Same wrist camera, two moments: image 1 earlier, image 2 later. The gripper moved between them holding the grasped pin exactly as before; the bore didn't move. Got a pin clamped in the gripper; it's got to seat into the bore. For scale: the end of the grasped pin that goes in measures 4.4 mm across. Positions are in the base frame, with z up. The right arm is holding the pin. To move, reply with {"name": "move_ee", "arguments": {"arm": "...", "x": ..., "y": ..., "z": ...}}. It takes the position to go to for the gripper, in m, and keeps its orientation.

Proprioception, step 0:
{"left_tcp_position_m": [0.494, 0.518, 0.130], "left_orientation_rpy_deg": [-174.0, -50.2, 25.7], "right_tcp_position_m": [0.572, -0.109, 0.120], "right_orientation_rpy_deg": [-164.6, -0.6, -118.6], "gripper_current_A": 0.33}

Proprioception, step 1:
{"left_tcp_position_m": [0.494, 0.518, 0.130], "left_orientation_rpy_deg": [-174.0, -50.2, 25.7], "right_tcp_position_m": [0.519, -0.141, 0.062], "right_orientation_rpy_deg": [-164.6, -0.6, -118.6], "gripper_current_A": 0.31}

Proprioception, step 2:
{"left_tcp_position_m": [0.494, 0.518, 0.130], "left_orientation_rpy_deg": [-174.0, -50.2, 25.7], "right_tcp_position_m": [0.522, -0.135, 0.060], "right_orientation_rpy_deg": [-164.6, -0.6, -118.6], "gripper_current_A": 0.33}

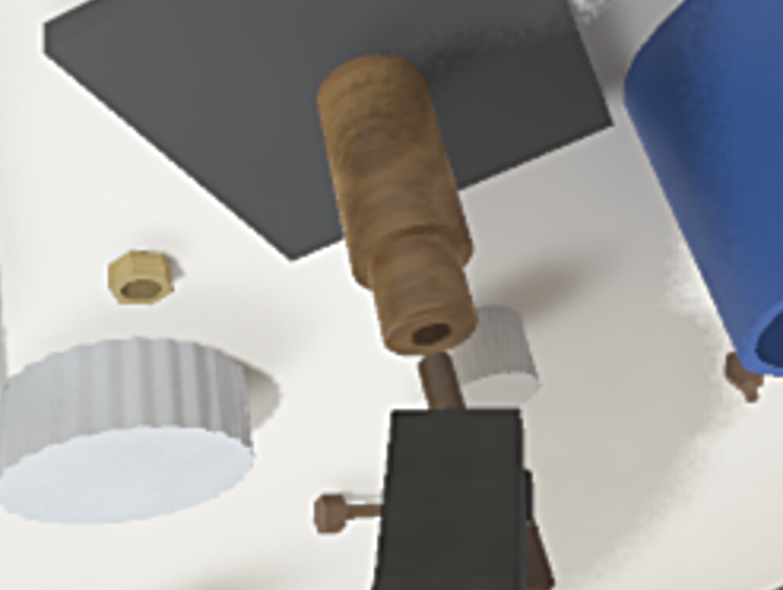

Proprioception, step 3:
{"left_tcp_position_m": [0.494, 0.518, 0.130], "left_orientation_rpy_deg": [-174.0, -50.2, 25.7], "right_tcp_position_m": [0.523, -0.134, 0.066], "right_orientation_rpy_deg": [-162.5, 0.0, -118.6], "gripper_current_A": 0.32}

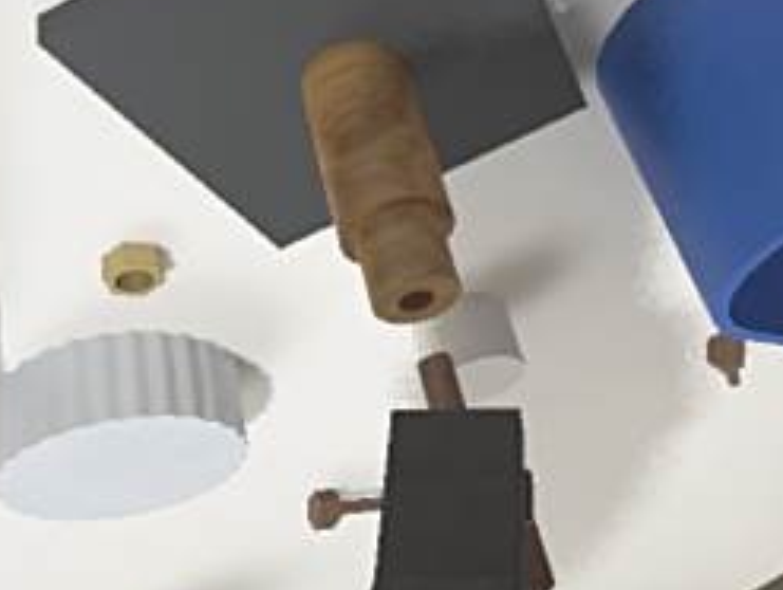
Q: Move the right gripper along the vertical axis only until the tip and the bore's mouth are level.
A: {"name": "move_ee", "arguments": {"arm": "right", "x": 0.523, "y": -0.134, "z": 0.057}}

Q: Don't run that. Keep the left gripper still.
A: {"name": "move_ee", "arguments": {"arm": "left", "x": 0.494, "y": 0.518, "z": 0.130}}
